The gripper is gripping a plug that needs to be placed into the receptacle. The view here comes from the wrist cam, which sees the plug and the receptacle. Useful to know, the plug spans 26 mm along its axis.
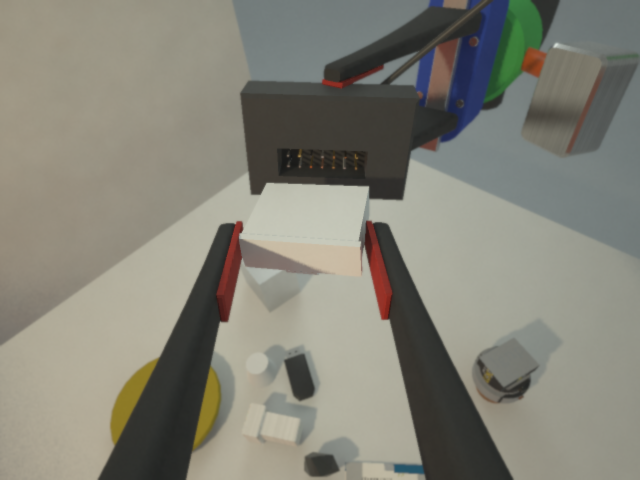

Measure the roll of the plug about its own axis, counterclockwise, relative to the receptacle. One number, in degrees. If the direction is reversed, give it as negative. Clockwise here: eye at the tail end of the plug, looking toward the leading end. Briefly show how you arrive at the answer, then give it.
Across its leading end, its midline runs from (270, 196) to (369, 200)
Matched to the receptacle, that would run from (269, 191) to (369, 204)
So it's rolled about 6° counterclockwise
So: +6
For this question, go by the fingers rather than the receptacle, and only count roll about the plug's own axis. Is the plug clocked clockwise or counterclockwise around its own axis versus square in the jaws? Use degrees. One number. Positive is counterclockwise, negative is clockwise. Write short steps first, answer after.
Across its leading end, its midline runs from (270, 196) to (369, 200)
Square in the fingers, that would run from (269, 191) to (369, 205)
So it's rolled about 7° counterclockwise
So: +7
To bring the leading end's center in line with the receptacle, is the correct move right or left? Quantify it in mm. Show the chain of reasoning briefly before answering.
Leading end at (318, 198), receptacle at (322, 164)
Gap along the axis ≈ 24.0 mm
Pushed straight in, it lands at (321, 164)
Its miss has a component of 0.3 px left
Scale that way ≈ 2.73 px/mm
Offset = 0.3 / 2.73 = 0.1 mm
So: right, 0.1 mm
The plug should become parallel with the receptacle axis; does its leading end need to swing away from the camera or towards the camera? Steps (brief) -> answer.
If it were straight, the plug would be seen about 31° from end-on
It's seen about 40° from end-on
Its tail end leans 40 - 31 = 9° away from the camera, so its leading end points towards the camera
So: away
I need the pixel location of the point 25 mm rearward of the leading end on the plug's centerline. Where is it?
(299, 254)
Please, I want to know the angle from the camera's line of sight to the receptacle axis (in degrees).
27°
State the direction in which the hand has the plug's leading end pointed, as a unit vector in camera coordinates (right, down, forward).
[0.20, -0.69, 0.70]
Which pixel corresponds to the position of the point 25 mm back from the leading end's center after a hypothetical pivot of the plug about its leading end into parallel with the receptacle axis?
(313, 246)
